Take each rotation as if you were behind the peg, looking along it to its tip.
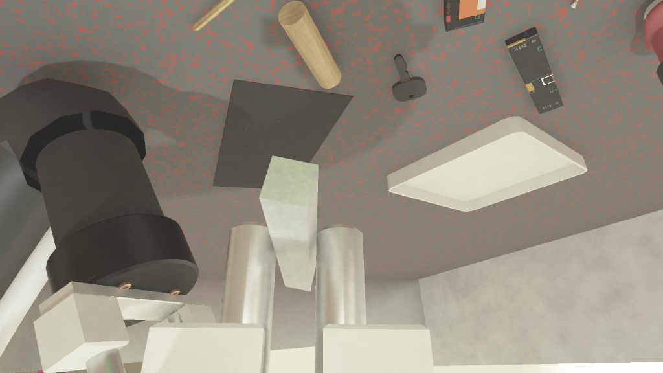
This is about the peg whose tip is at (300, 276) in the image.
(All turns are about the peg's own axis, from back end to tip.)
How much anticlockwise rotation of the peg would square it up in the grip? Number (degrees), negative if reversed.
12
